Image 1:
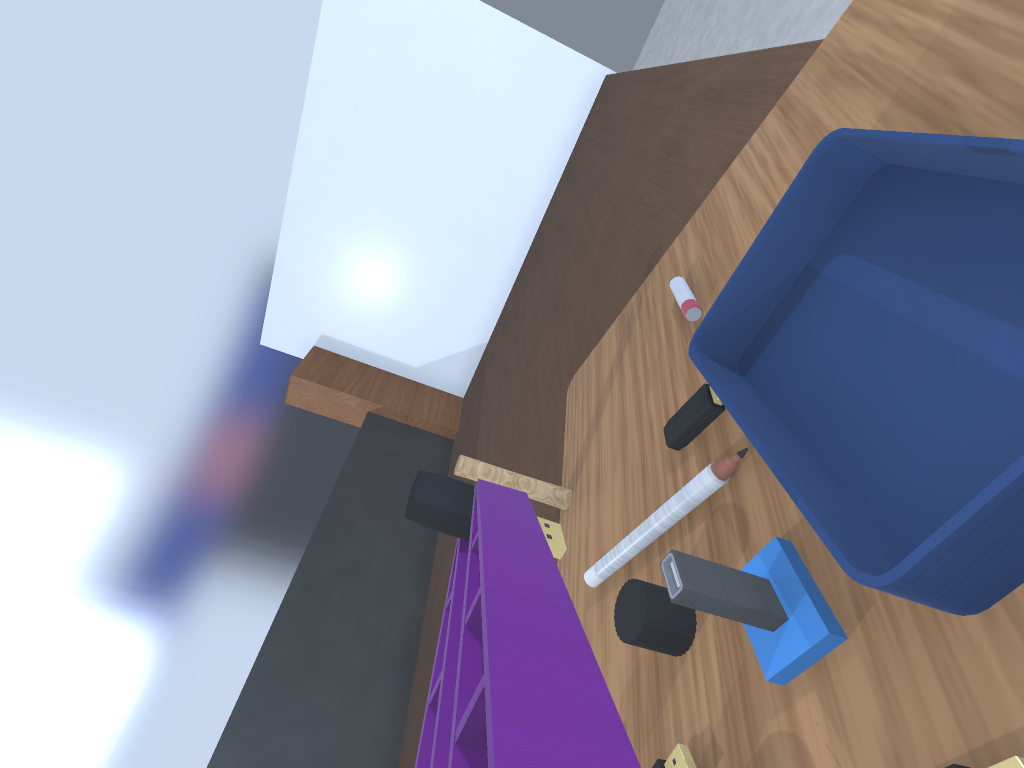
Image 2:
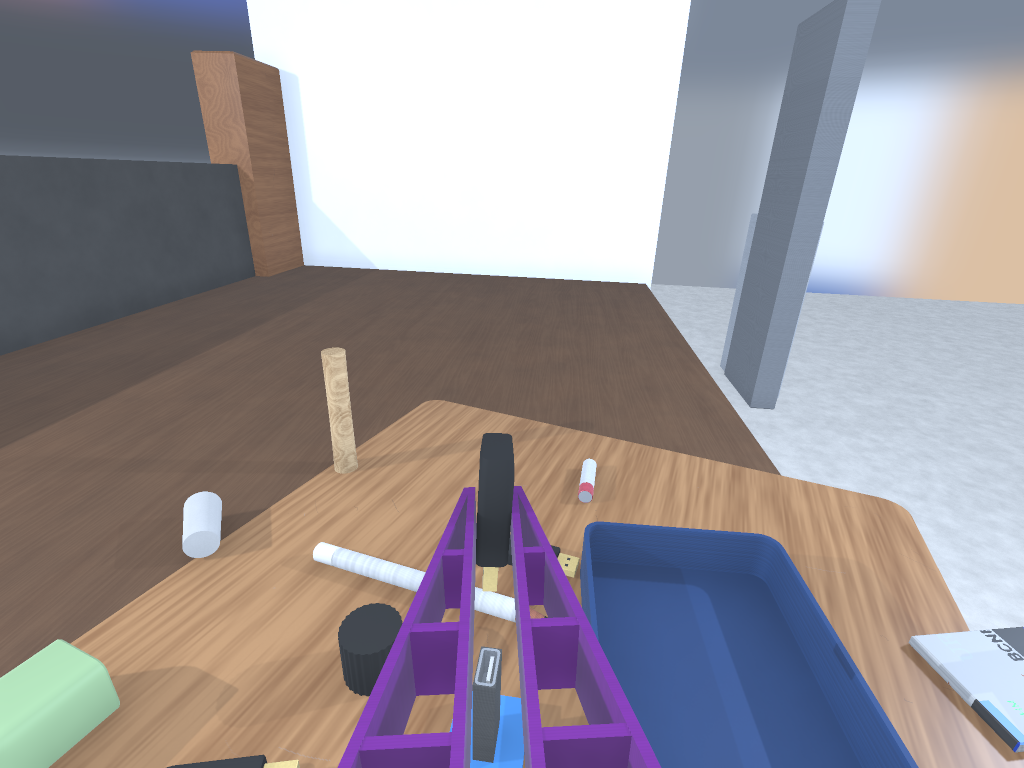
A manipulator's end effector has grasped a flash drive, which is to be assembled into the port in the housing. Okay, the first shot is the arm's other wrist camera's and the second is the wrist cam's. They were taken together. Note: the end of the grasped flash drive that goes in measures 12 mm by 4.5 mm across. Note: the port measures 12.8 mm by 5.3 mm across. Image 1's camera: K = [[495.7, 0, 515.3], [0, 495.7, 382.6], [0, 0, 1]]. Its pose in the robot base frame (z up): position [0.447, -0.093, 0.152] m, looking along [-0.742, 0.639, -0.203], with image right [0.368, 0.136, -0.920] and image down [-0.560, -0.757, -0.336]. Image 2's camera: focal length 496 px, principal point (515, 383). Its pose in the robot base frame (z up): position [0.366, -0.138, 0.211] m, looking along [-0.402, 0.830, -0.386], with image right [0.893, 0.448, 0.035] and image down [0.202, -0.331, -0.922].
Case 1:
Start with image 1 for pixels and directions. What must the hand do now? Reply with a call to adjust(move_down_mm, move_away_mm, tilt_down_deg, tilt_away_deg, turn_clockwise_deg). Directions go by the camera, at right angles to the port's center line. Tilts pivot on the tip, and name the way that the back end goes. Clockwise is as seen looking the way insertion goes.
adjust(0.1, -0.1, 1, 2, 10)
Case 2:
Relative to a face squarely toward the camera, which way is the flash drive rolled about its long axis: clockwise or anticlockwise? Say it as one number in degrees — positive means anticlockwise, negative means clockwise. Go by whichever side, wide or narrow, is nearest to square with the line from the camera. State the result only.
-35
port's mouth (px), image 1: (671, 575)
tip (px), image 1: (560, 541)
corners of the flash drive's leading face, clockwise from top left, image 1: (561, 524), (567, 549), (560, 560), (554, 534)
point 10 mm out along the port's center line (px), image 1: (645, 567)
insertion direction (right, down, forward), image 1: [0.92, 0.34, 0.20]
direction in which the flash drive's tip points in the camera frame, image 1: [0.91, 0.36, 0.23]
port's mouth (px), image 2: (487, 666)
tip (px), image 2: (489, 577)
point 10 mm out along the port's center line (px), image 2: (488, 646)
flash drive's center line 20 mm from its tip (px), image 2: (492, 528)
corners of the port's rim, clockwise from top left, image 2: (483, 649), (498, 651), (492, 684), (477, 681)
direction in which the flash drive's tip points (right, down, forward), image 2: [-0.07, 0.92, 0.40]
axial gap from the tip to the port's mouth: 41 mm
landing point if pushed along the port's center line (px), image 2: (487, 666)
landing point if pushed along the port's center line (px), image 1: (671, 574)
